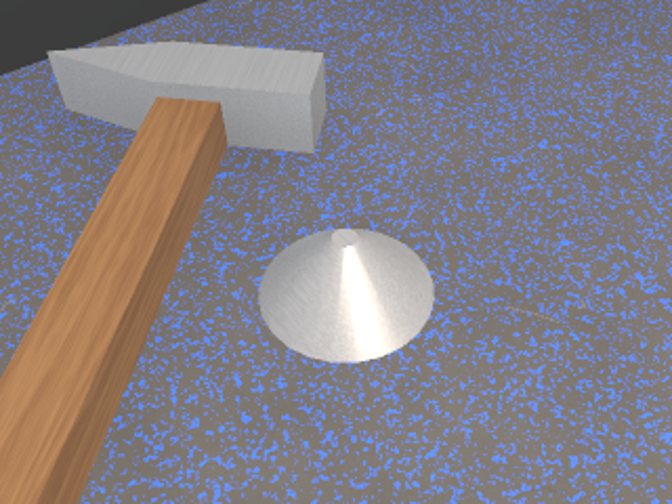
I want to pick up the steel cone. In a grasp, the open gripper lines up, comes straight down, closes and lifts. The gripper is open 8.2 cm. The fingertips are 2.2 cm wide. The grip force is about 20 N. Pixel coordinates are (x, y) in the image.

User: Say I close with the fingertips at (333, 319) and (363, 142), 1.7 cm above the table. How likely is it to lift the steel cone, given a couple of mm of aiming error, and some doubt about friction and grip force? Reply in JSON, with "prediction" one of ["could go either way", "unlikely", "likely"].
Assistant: {"prediction": "unlikely"}
